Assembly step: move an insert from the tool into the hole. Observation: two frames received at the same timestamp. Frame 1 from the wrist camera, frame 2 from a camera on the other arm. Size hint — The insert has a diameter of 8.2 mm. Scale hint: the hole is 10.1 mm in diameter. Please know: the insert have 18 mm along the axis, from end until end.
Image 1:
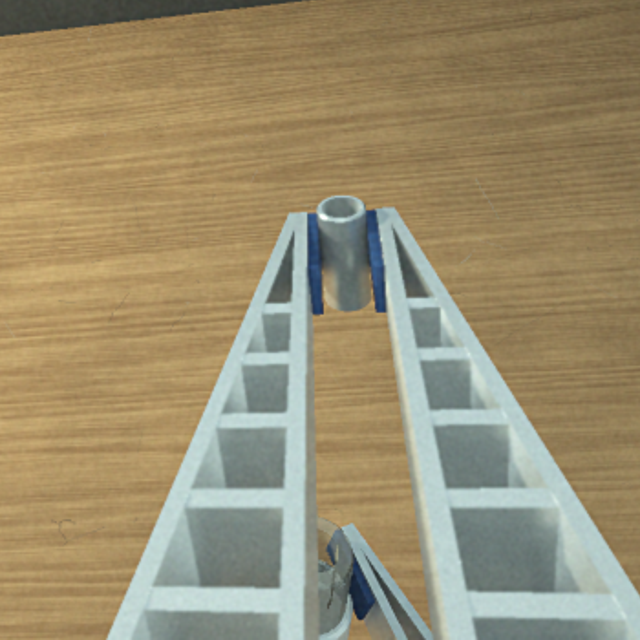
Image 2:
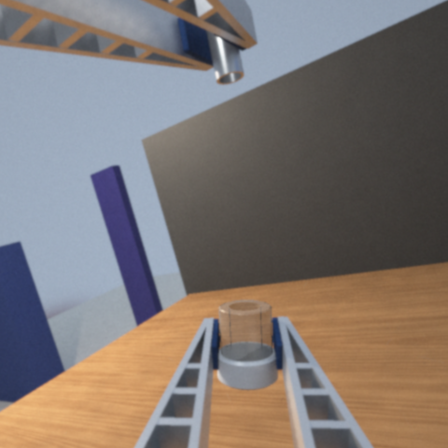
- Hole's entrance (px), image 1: (314, 549)
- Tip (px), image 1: (348, 296)
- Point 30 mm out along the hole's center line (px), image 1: (328, 446)
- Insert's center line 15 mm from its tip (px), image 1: (342, 223)
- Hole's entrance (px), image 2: (244, 306)
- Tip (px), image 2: (230, 78)
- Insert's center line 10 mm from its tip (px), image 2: (223, 43)
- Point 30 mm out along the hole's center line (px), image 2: (240, 211)
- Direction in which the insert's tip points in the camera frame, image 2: [0.20, 0.98, 0.04]
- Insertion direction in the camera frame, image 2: [0.06, 0.99, 0.14]
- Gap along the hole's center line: 68.5 mm
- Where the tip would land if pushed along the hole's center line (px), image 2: (240, 308)
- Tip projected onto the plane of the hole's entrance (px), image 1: (313, 560)
